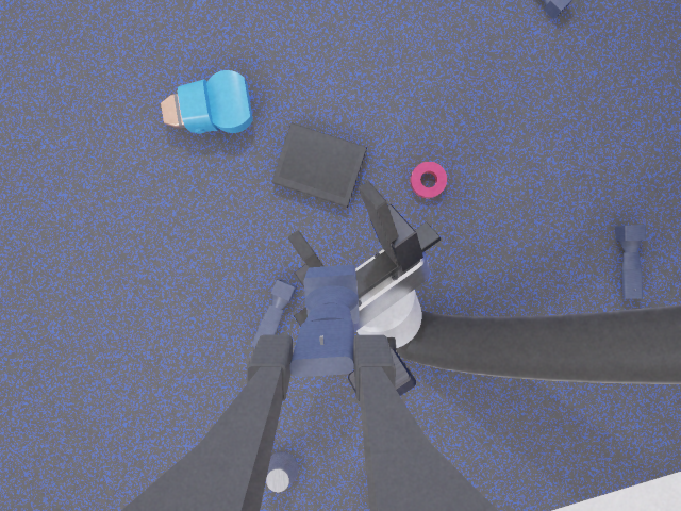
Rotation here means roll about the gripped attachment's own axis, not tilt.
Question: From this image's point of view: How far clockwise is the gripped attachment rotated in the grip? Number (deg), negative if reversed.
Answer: -5
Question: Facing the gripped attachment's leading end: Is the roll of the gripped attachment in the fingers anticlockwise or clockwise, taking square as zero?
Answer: clockwise
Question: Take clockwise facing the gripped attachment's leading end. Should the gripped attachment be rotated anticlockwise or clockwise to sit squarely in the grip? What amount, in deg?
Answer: 5° anticlockwise
